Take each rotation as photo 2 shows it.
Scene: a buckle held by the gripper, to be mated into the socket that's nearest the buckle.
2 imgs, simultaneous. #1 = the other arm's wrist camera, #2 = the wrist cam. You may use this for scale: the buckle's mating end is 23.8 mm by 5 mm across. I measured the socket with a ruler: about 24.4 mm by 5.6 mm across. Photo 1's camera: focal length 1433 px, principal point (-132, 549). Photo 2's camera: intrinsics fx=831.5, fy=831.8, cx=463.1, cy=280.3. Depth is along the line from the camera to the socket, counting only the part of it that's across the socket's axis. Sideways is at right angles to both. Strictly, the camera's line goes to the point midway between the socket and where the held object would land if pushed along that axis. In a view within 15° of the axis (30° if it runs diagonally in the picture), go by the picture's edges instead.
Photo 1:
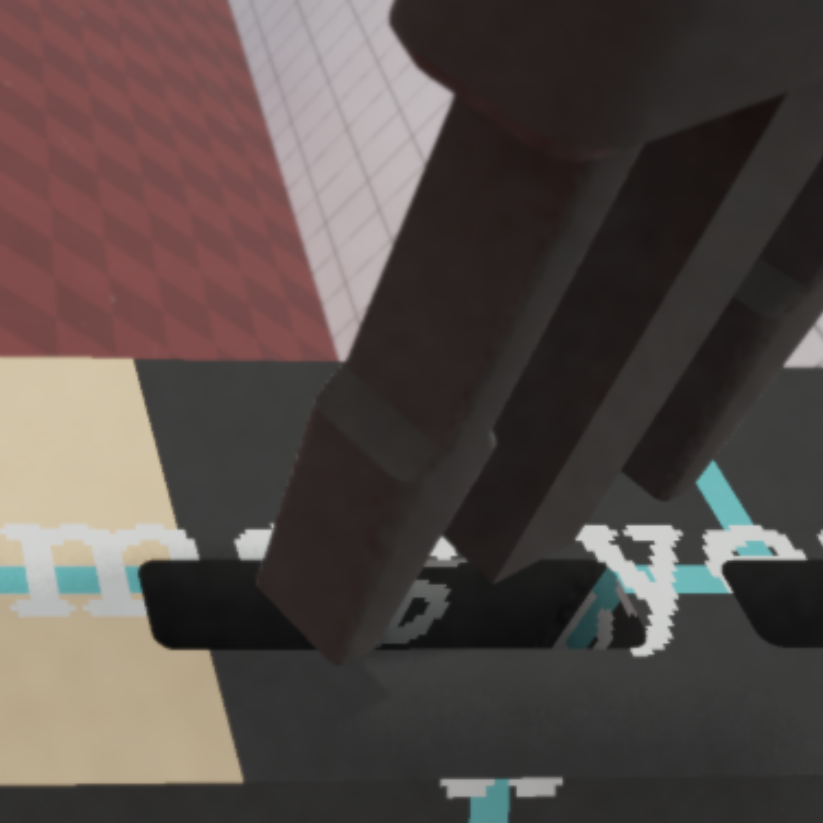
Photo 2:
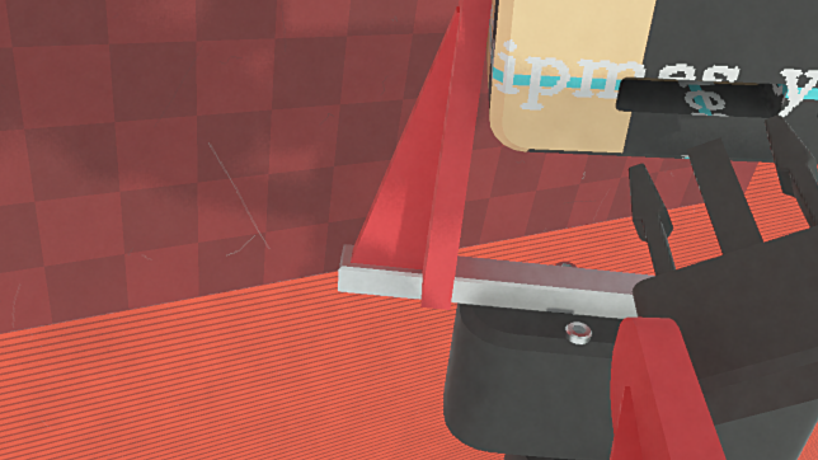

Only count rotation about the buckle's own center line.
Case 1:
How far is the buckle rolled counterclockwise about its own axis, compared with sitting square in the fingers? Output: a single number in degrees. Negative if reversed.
27
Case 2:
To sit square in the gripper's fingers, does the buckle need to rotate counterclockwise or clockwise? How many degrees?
Clockwise, 27 degrees
